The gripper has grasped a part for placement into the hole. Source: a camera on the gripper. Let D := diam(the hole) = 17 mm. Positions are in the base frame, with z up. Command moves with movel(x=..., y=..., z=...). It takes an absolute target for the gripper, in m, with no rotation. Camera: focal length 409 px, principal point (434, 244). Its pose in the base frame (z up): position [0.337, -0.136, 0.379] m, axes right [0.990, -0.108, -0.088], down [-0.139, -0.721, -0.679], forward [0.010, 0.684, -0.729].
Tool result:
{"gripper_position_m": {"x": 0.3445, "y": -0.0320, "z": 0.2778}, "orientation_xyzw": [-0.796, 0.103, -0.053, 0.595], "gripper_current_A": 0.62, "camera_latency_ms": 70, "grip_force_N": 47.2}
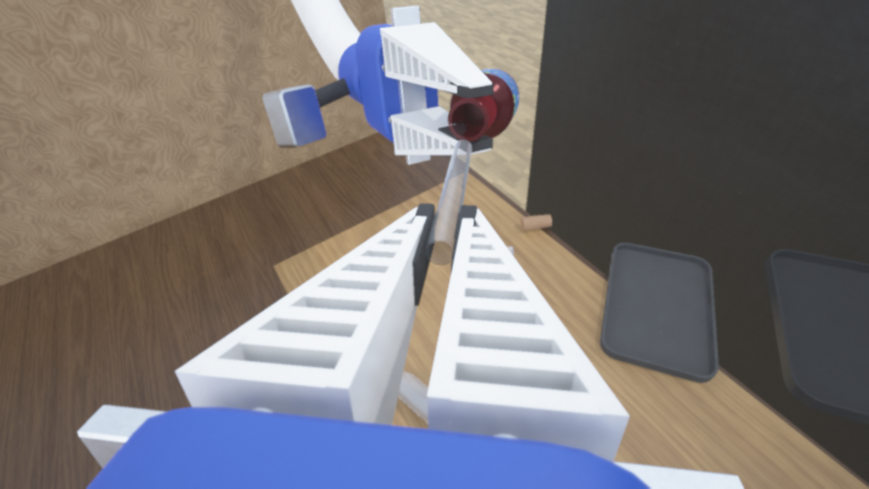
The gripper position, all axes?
{"x": 0.3445, "y": -0.0320, "z": 0.2778}

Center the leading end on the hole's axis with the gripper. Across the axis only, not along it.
movel(x=0.3477, y=-0.0279, z=0.2907)

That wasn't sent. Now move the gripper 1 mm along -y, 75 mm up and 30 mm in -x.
movel(x=0.3145, y=-0.0330, z=0.3528)
